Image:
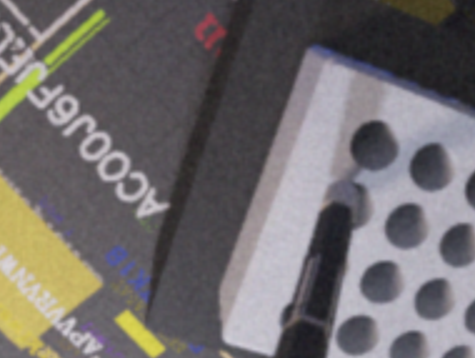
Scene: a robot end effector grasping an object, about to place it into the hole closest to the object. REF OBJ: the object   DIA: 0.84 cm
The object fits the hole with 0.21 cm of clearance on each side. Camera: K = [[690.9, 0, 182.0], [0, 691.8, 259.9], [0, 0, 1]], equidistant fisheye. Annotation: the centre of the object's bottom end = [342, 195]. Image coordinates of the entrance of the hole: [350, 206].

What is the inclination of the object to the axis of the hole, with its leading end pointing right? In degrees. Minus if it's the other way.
+17
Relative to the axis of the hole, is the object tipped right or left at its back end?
left
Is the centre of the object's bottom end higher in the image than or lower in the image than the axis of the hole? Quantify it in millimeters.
higher, 4.0 mm
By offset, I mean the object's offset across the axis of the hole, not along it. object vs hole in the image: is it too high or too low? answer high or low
high
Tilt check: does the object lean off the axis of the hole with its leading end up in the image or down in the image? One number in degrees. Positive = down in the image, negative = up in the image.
-7
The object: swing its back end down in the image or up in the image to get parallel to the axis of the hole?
up
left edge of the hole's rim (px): [325, 206]
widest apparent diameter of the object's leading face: 27 px
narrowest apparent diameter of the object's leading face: 25 px
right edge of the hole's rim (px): [375, 207]
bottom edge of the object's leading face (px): [341, 207]
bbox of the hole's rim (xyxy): [325, 181, 375, 231]
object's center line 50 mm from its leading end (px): [313, 308]
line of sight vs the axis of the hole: 22 deg
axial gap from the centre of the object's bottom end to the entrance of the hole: 3.7 mm
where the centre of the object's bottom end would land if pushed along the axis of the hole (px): [339, 190]
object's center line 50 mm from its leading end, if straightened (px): [400, 284]
